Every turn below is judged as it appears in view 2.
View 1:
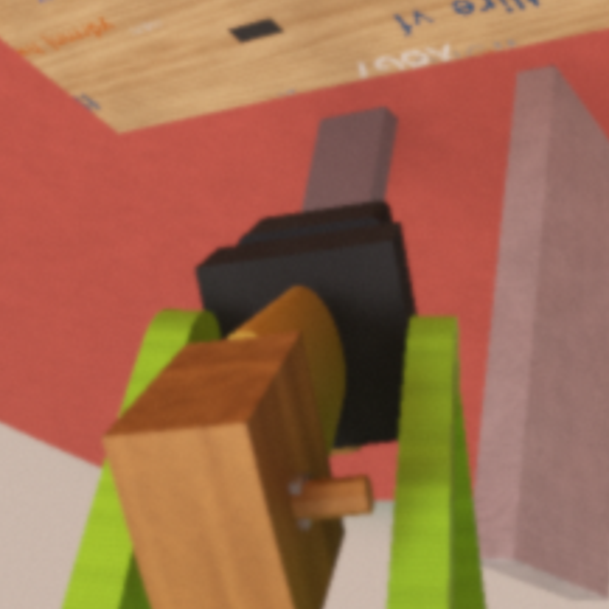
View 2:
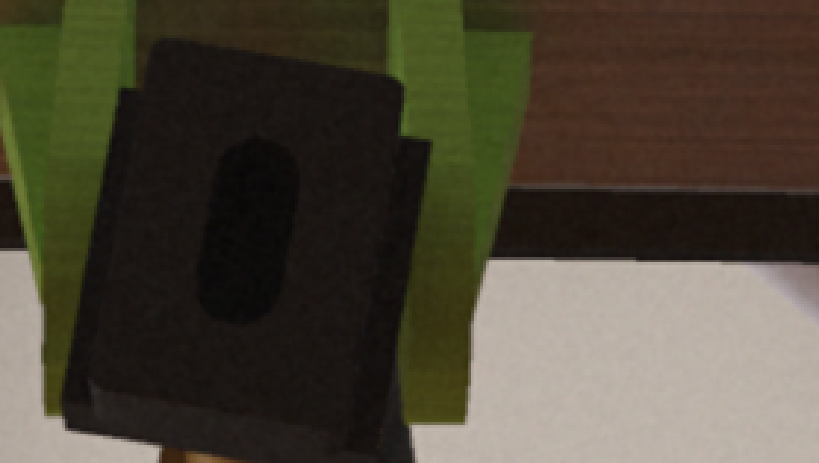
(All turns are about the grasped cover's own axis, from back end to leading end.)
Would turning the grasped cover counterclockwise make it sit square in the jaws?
yes
